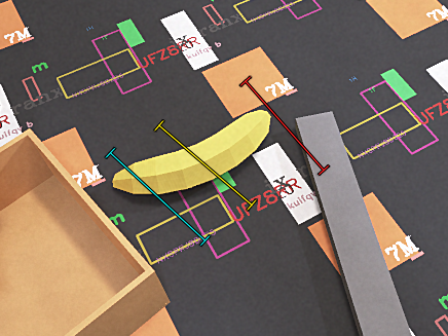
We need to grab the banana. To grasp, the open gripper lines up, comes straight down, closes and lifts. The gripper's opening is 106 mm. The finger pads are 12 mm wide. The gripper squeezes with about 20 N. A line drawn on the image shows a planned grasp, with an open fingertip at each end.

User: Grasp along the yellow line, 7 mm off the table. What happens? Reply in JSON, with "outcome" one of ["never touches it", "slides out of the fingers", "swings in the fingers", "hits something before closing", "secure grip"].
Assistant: {"outcome": "secure grip"}
